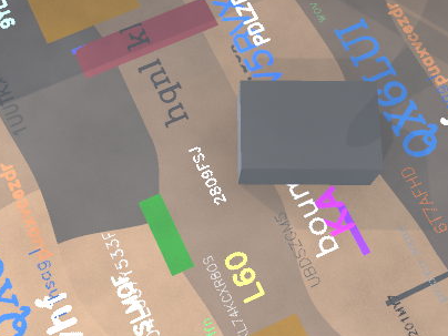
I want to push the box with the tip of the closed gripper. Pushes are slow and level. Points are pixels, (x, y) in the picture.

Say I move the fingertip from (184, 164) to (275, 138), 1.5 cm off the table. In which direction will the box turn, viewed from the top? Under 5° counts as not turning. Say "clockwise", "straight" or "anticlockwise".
straight
